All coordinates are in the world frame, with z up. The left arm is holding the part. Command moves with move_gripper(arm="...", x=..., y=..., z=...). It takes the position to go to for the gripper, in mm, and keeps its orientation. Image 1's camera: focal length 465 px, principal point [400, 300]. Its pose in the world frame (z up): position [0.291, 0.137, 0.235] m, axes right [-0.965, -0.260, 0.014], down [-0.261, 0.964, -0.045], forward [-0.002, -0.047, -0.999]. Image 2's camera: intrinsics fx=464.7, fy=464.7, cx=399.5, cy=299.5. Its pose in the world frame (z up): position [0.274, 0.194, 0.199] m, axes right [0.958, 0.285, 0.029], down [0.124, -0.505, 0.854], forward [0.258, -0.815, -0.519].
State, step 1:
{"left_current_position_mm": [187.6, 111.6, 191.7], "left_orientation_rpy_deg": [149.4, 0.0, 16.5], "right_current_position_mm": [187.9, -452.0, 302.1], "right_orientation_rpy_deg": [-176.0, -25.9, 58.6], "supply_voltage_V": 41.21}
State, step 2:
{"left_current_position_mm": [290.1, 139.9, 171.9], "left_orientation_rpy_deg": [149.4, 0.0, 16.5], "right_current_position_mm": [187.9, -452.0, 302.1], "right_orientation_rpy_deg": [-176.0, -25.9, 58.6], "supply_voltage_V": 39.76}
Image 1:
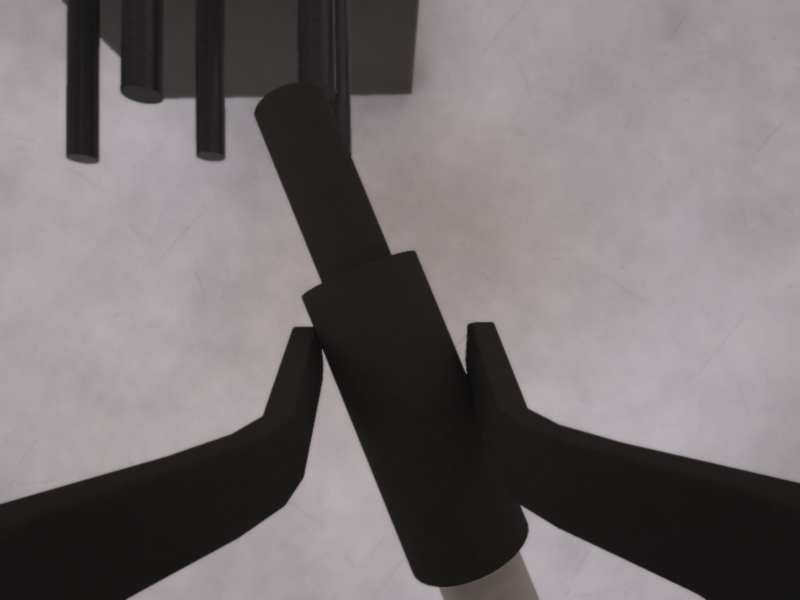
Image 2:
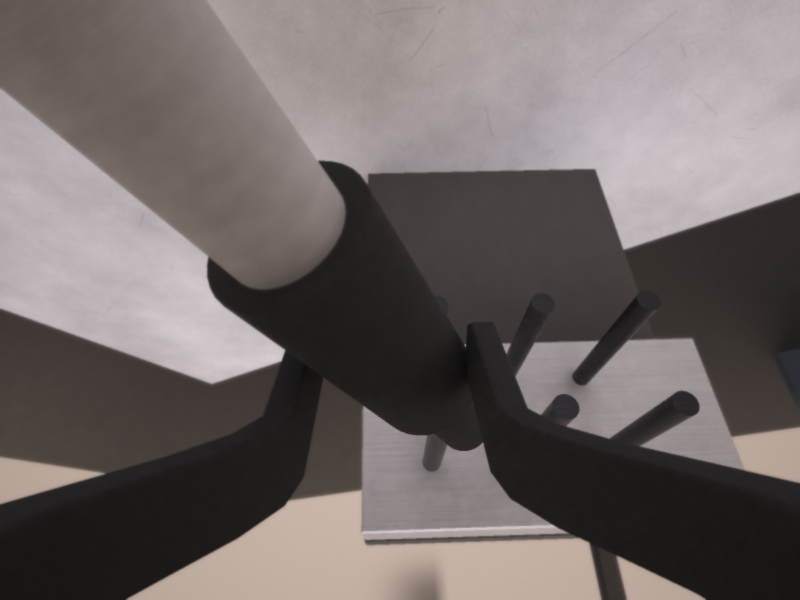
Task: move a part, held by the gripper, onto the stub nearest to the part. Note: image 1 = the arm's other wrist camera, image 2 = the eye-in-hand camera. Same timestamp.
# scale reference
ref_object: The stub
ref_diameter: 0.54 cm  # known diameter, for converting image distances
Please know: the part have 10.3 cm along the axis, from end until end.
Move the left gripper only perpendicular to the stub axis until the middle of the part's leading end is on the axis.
move_gripper(arm="left", x=287.2, y=139.0, z=167.6)

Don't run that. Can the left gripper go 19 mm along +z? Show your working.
Now at [290.1, 139.9, 171.9]
Move by [0.0, 0.0, 19.0]
x: 290.1 + 0.0 = 290.1
y: 139.9 + 0.0 = 139.9
z: 171.9 + 19.0 = 190.9
So: move_gripper(arm="left", x=290.1, y=139.9, z=190.9)
